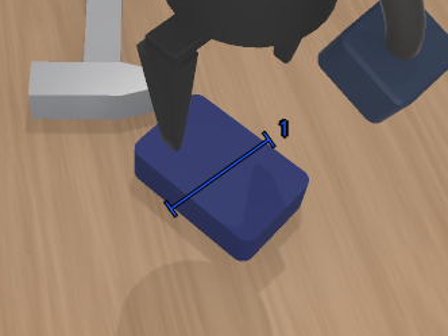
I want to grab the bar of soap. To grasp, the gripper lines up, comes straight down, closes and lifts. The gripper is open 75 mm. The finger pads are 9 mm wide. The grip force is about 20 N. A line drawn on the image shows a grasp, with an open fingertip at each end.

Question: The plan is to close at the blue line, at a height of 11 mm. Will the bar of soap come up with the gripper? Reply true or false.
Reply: true
